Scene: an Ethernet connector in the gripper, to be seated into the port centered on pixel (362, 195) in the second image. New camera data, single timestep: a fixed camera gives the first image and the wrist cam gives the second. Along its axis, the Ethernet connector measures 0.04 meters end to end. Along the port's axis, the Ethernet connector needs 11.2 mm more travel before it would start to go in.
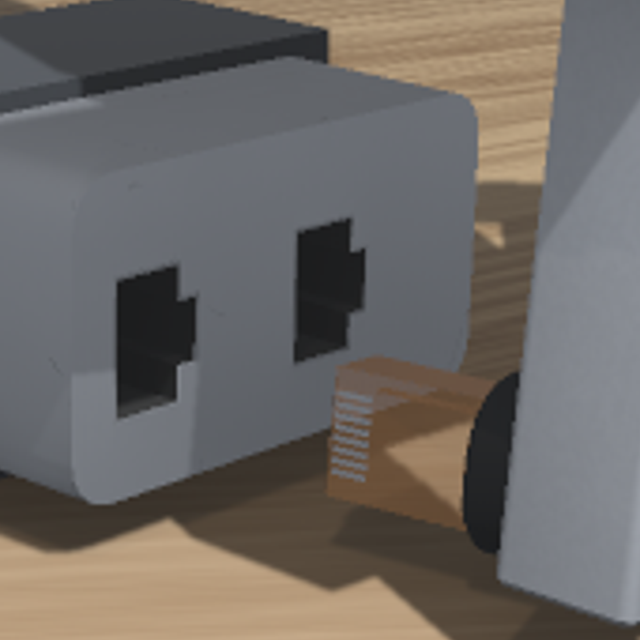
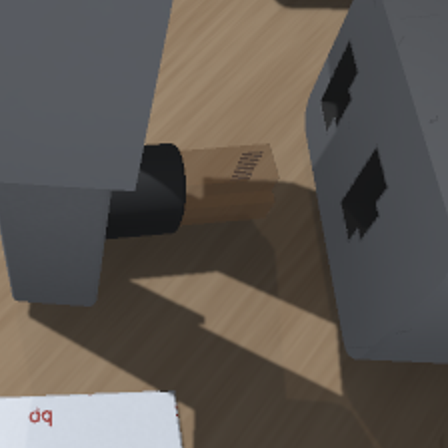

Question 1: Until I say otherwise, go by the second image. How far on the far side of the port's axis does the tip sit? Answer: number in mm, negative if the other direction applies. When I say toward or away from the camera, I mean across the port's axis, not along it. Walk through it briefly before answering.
The second image: tip at (263, 181), port at (362, 195)
The first image: tip at (349, 424), port at (322, 290)
Let g be the gap along the axis, d the offset away from the second image's camera, and s the offset downward in the second image
s ≈ -1.5 mm
In the second image it looks 15.0 mm out along the axis: 0.91 g + 0.41 d = 15.0
In the first image it looks 10.6 mm across the axis (down is positive): 0.94 d + 0.33 s = 10.6
Solving: g = 11.2 mm, d = 11.8 mm
=> 11.8

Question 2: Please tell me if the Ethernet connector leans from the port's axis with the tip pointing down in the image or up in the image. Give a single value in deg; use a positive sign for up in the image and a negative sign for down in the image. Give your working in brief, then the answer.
Tip at (263, 181)
20 mm back along its center line: (144, 191)
If it were straight, that would be at (143, 177)
The difference has a component of 14.7 px down in the image
At about 6.15 px/mm, that's 14.7 / 6.15 = 2.4 mm
Its rear end leans asin(2.4 / 20) = 7° that way, so its tip points up in the image
=> 7

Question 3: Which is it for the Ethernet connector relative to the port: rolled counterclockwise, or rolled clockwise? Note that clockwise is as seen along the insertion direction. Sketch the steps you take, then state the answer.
Across its tip, its midline runs from (257, 160) to (269, 204)
Matched to the port, that would run from (256, 161) to (270, 202)
So it's rolled about 6° clockwise
=> Clockwise

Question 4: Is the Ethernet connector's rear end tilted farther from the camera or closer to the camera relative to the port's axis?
Closer

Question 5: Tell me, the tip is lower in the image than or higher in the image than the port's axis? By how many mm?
Higher, 1.5 mm
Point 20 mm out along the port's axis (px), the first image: (495, 340)
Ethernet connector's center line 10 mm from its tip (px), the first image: (448, 448)
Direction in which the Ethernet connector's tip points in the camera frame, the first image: [-0.85, -0.23, 0.47]
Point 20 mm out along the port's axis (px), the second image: (225, 190)
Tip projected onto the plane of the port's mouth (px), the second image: (331, 184)
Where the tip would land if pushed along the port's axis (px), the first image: (254, 394)

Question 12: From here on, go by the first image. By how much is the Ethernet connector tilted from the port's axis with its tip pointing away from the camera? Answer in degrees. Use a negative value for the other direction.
-8

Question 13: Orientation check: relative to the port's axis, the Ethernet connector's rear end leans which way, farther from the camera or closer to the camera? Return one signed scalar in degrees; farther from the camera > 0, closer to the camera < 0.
8
